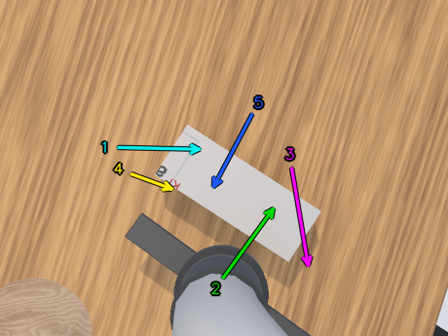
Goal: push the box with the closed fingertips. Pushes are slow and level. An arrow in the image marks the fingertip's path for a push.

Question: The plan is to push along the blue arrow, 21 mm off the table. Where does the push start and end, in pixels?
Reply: From (251, 114) to (213, 186)

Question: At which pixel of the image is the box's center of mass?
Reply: (237, 193)

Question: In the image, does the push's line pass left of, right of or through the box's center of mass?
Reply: Left of it

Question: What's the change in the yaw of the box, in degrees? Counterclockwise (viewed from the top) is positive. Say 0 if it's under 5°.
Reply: 25
